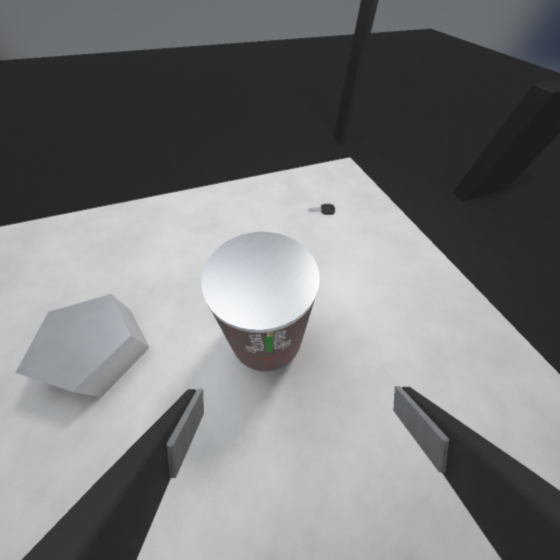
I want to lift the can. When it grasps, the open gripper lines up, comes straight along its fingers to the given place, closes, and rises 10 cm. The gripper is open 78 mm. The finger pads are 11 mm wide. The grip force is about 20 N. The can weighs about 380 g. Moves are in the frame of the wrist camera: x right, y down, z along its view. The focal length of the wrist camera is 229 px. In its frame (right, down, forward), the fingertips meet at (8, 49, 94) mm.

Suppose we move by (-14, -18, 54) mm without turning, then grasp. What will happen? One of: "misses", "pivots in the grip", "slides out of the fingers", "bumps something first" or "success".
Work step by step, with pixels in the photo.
Open fingertips: (210, 327) and (330, 327)
Their height above the table: 89 mm
Way in: clear.
The fingers overlap it by 21 mm from their tips.
They meet a corner or a slope.
That's too steep for friction to hold.
Answer: slides out of the fingers
